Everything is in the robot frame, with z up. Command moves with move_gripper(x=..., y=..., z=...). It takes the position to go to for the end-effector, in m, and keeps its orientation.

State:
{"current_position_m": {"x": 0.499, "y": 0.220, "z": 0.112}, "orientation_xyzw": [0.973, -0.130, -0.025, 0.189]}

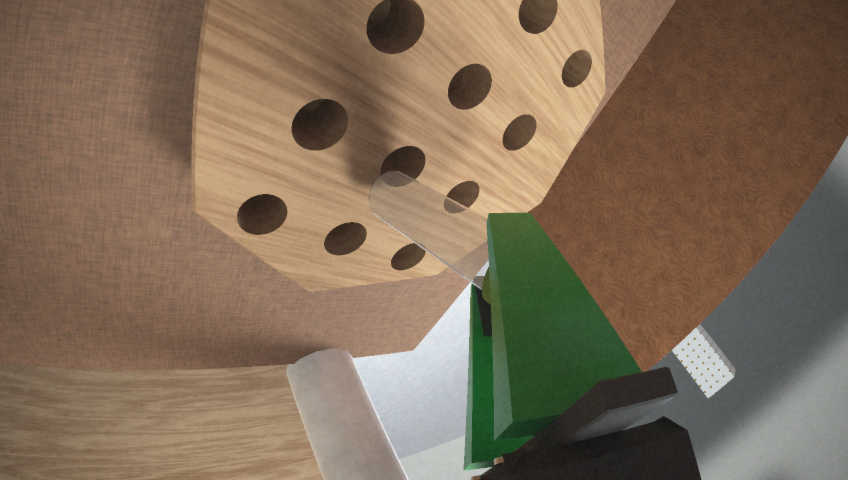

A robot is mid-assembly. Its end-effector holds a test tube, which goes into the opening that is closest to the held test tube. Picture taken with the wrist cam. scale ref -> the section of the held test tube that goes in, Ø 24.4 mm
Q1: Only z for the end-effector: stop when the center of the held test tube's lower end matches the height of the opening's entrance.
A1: move_gripper(x=0.499, y=0.220, z=0.102)
